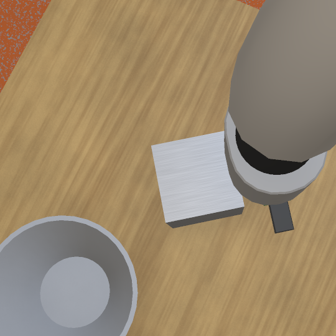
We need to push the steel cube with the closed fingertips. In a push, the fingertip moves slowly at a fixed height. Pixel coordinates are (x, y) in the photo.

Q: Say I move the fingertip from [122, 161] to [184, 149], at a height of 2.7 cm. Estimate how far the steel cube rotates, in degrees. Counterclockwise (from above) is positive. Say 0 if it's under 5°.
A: -20
